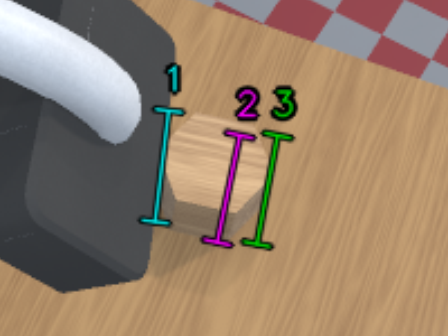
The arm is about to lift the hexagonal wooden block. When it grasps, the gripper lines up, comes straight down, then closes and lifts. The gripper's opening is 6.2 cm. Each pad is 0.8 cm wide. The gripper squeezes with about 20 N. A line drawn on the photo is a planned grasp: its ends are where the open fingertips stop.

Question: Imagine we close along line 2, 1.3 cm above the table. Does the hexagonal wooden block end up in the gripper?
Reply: Yes.
